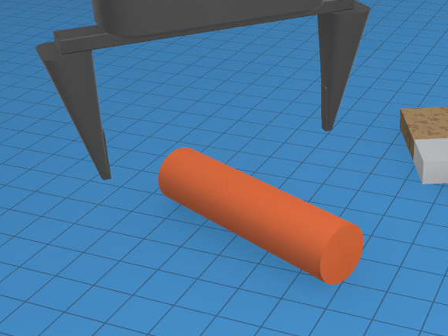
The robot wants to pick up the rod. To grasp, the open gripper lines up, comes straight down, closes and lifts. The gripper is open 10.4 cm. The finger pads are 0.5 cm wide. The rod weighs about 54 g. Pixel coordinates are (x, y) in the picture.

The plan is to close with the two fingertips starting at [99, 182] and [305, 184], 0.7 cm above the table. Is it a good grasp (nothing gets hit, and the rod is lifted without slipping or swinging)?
No.
